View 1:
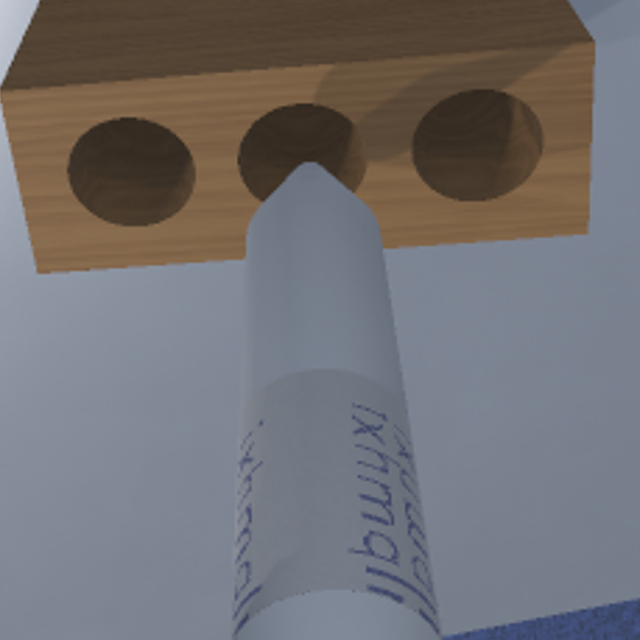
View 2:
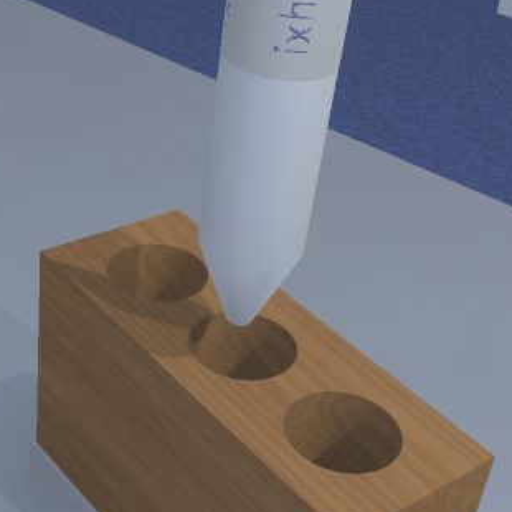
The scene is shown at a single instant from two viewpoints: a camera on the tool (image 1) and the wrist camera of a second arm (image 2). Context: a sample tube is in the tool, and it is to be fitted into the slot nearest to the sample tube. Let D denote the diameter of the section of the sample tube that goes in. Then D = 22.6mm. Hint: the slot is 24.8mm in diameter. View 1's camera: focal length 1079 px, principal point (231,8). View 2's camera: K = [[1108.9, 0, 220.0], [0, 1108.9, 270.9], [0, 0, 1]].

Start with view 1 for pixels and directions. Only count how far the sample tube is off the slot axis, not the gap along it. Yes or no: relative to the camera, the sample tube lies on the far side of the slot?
No

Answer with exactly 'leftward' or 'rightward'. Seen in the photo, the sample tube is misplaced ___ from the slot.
rightward
